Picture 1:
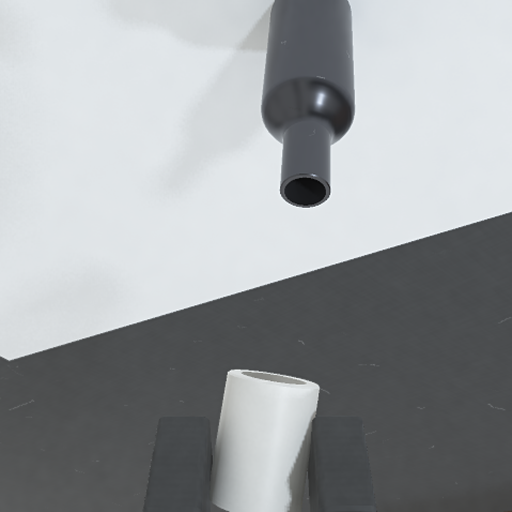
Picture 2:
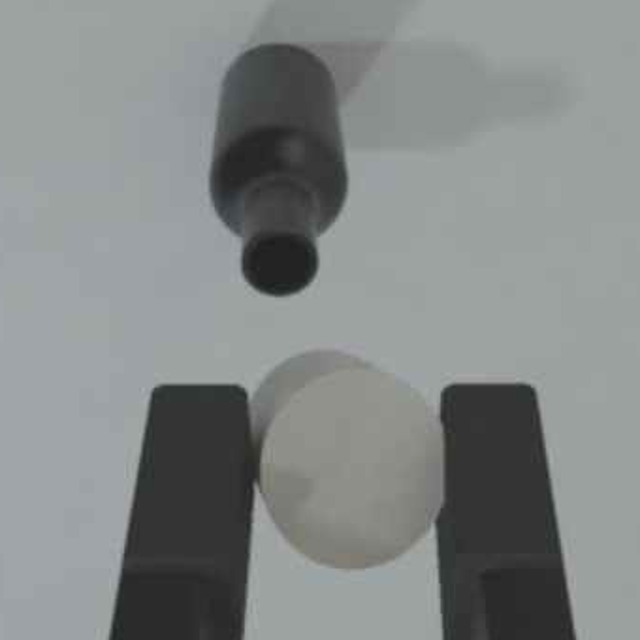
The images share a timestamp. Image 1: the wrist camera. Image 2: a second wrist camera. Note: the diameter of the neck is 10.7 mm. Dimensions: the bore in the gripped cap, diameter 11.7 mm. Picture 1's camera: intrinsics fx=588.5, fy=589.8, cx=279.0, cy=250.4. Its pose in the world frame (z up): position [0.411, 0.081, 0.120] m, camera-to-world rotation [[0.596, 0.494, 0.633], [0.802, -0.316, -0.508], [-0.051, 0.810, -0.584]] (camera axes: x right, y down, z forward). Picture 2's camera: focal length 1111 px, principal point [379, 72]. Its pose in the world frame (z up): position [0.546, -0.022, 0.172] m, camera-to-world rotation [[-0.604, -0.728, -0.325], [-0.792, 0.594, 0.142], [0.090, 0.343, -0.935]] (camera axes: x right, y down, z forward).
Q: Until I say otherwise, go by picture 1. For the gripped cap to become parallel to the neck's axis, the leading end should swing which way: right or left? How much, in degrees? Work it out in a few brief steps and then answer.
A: Leading end at [273, 377]
20 mm back along its center line: [255, 495]
If it were straight, that would be at [266, 499]
The difference has a component of 13.4 px left
At about 6.14 px/mm, that's 13.4 / 6.14 = 2.2 mm
Its tail end leans asin(2.2 / 20) = 6° that way, so its leading end points right
Answer: Left, 6°

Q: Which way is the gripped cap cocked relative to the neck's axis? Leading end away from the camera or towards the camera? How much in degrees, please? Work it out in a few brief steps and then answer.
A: If it were straight, the gripped cap would be seen about 66° from end-on
It's seen about 96° from end-on
Its tail end leans 96 - 66 = 30° away from the camera, so its leading end points towards the camera
Answer: Towards, 30°

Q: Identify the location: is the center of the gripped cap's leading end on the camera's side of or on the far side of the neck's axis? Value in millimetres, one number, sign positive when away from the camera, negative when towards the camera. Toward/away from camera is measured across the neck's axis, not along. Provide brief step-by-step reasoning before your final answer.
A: Picture 1: leading end at [273, 377], neck at [305, 191]
Picture 2: leading end at [322, 430], neck at [279, 263]
Let g be the gap along the axis, d the offset away from picture 1's camera, and s the offset to the right in picture 1
s ≈ -4.3 mm
In picture 1 it looks 32.4 mm out along the axis: 0.75 g + 0.66 d + 0.02 s = 32.4
In picture 2 it looks 16.9 mm out along the axis: 0.5 g - 0.87 d + 0.02 s = 16.9
Solving: g = 40.2 mm, d = 3.6 mm
Answer: 3.6

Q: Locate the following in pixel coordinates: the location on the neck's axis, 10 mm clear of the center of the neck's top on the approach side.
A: [303, 229]

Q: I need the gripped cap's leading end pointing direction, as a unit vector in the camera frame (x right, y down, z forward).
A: [0.16, -0.98, 0.11]

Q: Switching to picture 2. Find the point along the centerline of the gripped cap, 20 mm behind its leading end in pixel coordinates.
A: [354, 465]

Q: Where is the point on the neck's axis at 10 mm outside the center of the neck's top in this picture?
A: [280, 302]

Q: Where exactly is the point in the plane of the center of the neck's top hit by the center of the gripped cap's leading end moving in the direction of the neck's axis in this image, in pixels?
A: [310, 239]

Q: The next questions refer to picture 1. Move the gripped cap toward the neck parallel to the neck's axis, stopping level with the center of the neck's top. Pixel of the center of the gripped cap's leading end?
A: [284, 201]
